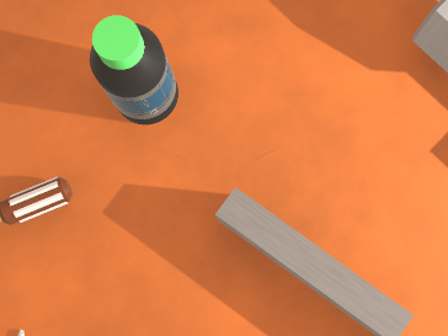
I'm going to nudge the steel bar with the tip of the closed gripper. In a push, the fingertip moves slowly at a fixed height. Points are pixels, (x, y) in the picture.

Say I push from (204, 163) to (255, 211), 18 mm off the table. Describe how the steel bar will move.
It slides along with almost no turn.
